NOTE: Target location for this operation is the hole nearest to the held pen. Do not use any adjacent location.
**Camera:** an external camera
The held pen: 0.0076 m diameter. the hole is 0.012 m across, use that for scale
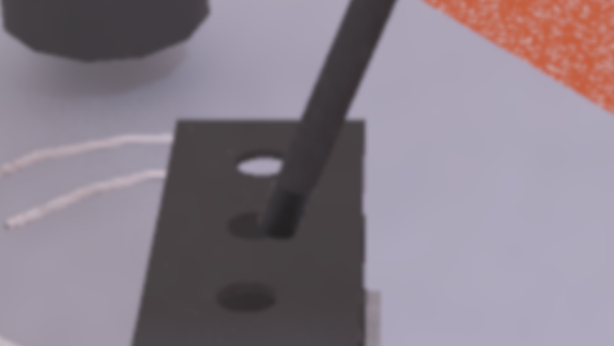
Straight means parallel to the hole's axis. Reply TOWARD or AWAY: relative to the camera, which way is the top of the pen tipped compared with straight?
TOWARD

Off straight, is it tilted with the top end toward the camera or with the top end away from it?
Top toward

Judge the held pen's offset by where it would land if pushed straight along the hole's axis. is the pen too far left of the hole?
no

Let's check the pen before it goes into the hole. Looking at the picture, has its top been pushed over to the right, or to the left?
Right

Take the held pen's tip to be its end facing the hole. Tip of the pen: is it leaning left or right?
Left.

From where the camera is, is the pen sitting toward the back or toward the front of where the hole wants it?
back
